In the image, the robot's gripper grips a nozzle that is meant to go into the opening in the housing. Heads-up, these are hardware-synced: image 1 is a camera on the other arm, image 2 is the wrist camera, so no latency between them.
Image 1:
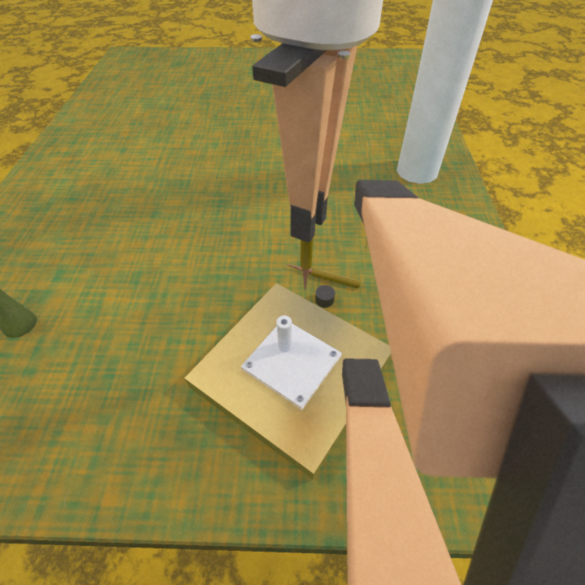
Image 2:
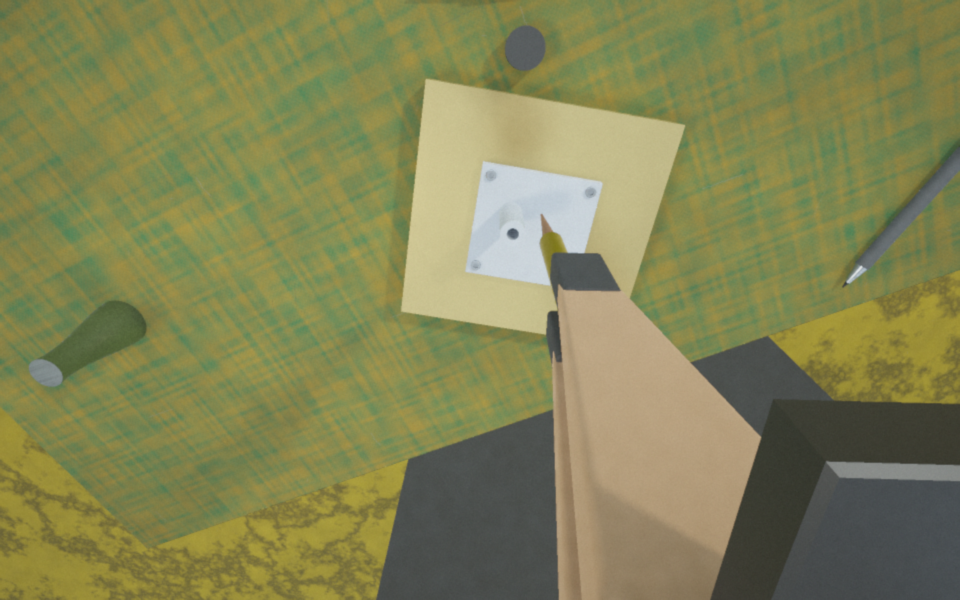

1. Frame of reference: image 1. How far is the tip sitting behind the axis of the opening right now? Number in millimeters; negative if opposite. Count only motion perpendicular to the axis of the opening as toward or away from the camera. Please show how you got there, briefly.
Image 1: tip at [305, 289], opening at [284, 321]
Image 2: tip at [541, 214], opening at [512, 234]
Let g be the gap along the axis, d the offset away from image 1's camera, and s the offset to the right in image 1
s ≈ 17.5 mm
In image 1 it looks 25.2 mm out along the axis: 0.57 g + 0.82 d - 0.04 s = 25.2
In image 2 it looks -6.8 mm out along the axis: 0.3 g - 0.9 d - 0.32 s = -6.8
Solving: g = 29.4 mm, d = 11.1 mm
Final answer: 11.1

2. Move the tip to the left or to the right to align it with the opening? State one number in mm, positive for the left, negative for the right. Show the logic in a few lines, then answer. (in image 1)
Tip at [305, 289], opening at [284, 321]
Gap along the axis ≈ 29.3 mm
Pushed straight in, it lands at [304, 311]
Its miss has a component of 20.3 px to the right
Scale that way ≈ 1.16 px/mm
Offset = 20.3 / 1.16 = 17.5 mm
Final answer: 17.5

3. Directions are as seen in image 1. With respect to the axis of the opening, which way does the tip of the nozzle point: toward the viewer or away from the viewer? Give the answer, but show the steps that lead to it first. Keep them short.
If it were straight, the nozzle would be seen about 39° from end-on
It's seen about 35° from end-on
Its back end leans 39 - 35 = 4° toward the viewer, so its tip points away from the viewer
Final answer: away
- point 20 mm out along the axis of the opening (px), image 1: [283, 307]
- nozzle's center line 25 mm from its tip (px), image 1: [305, 270]
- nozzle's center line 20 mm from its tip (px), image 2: [547, 231]
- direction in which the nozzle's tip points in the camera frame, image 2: [0.00, -0.48, 0.88]
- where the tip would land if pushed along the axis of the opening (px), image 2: [536, 198]

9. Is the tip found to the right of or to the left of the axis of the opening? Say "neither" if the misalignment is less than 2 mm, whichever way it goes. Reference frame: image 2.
right

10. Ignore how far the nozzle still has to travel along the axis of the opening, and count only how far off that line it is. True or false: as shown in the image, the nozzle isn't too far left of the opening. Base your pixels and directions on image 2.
True
